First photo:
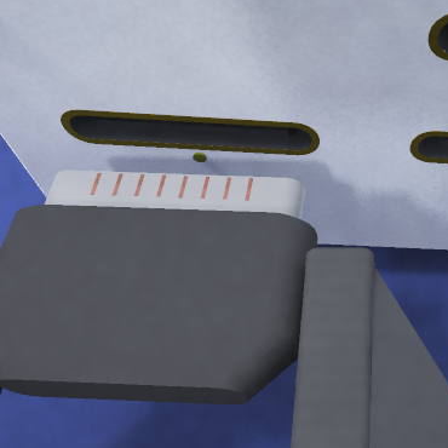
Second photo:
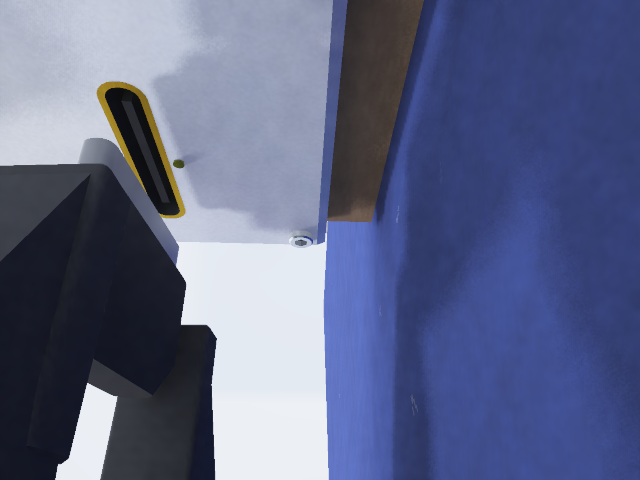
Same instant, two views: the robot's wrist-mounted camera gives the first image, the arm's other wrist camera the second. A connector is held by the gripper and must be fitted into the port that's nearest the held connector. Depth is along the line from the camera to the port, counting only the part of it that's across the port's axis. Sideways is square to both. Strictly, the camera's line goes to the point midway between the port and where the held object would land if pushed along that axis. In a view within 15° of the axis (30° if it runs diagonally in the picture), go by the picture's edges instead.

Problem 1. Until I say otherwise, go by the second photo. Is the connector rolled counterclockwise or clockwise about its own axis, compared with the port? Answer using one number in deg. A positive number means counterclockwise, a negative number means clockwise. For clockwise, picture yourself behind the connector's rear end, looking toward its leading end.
+5
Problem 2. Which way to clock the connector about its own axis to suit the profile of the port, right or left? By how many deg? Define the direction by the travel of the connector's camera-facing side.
right, 5°
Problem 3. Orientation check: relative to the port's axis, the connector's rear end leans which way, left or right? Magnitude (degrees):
right, 1°
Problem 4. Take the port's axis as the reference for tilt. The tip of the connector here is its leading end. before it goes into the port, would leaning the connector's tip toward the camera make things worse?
yes
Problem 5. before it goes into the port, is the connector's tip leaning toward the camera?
yes
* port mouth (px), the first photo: (192, 133)
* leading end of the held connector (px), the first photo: (181, 183)
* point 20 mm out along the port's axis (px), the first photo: (165, 254)
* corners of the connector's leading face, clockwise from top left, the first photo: (52, 168), (300, 176), (305, 197), (69, 189)
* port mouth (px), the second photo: (148, 162)
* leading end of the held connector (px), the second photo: (139, 203)
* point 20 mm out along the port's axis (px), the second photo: (124, 262)
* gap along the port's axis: 9 mm
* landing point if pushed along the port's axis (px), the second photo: (148, 162)
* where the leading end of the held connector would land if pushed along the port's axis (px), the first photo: (193, 133)
